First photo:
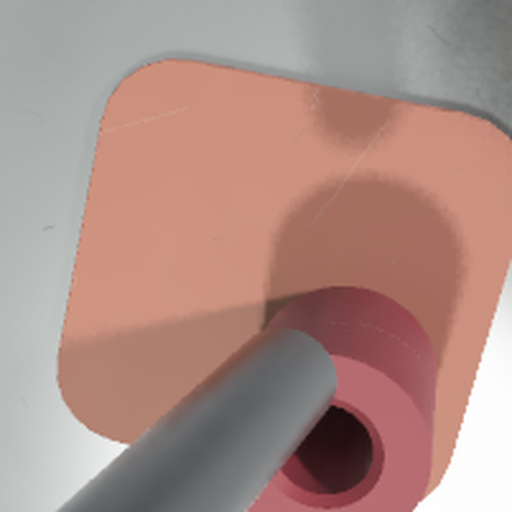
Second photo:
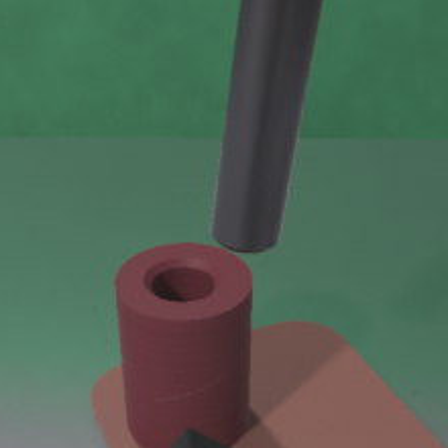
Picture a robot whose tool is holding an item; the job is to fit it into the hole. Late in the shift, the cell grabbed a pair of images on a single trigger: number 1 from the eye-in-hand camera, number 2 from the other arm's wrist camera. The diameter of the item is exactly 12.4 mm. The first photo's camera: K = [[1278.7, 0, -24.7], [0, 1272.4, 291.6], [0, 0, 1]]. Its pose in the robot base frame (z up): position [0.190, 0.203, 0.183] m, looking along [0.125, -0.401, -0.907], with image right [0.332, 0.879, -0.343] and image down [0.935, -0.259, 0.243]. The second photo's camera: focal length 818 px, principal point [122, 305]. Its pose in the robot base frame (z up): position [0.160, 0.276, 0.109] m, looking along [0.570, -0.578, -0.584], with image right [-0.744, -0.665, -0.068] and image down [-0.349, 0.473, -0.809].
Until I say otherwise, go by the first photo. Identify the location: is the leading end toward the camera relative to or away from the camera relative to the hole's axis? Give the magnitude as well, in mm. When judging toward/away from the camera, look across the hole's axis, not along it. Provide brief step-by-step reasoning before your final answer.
The first photo: leading end at [287, 374], hole at [321, 453]
The second photo: leading end at [243, 240], hole at [183, 278]
Let g be the gap along the axis, d the offset away from the first photo's camera, and s the offset to the right in the first photo
s ≈ -7.0 mm
In the first photo it looks -8.1 mm out along the axis: 0.37 g + 0.93 d + 0.05 s = -8.1
In the second photo it looks 6.5 mm out along the axis: 0.83 g + 0.54 d - 0.17 s = 6.5
Solving: g = 15.9 mm, d = -14.7 mm
Final answer: 14.7 mm toward
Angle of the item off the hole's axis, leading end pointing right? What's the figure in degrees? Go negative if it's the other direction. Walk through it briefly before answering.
Leading end at [287, 374]
30 mm back along its center line: [206, 460]
If it were straight, that would be at [251, 464]
The difference has a component of 44.3 px left
At about 10.2 px/mm, that's 44.3 / 10.2 = 4.3 mm
Its back end leans asin(4.3 / 30) = 8° that way, so its leading end points right
Final answer: +8
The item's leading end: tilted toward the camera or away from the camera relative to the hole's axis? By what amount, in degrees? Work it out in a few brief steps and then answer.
Leading end at [287, 374]
30 mm back along its center line: [206, 460]
If it were straight, that would be at [251, 464]
The difference has a component of 11.9 px away from the camera
At about 9.12 px/mm, that's 11.9 / 9.12 = 1.3 mm
Its back end leans asin(1.3 / 30) = 2° that way, so its leading end points toward the camera
Final answer: 2 deg toward
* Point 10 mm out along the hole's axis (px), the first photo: [313, 481]
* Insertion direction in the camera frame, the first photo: [0.34, -0.24, 0.91]
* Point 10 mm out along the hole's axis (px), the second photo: [181, 236]
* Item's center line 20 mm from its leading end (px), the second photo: [260, 133]
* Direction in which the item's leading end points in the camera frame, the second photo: [-0.06, 0.85, 0.52]
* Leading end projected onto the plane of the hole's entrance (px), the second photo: [242, 312]
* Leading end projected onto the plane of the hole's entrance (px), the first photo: [302, 337]
